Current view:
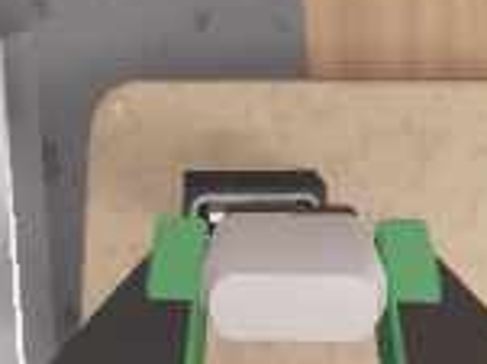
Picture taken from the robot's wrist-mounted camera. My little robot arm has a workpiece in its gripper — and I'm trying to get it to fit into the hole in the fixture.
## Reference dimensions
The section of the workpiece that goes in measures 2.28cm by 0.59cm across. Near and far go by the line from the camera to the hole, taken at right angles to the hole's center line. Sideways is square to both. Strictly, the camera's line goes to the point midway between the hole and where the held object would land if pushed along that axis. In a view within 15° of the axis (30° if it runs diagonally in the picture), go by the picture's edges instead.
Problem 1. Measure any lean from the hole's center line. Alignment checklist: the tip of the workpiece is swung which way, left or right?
right
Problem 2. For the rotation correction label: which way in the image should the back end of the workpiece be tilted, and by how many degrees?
Right, 7°
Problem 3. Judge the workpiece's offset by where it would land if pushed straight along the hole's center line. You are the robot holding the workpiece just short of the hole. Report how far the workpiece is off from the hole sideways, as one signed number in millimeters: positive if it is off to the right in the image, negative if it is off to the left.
+5 mm
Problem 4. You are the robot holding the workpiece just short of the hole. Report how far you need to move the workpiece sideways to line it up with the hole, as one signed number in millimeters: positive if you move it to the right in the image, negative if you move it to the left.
-5 mm
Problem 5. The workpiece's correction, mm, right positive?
-5 mm
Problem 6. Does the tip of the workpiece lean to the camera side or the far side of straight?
It leans to the far side, by 5°.
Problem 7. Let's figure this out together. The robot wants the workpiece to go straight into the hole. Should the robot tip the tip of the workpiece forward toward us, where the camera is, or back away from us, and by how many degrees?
Forward toward us, 5 degrees.
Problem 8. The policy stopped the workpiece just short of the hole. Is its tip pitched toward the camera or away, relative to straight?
Its tip is pitched away from the camera.
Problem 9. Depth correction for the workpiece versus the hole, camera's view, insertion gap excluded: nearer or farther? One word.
farther
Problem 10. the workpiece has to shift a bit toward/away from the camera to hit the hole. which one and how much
away, 3 mm
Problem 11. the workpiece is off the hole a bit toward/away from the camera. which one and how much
toward, 3 mm
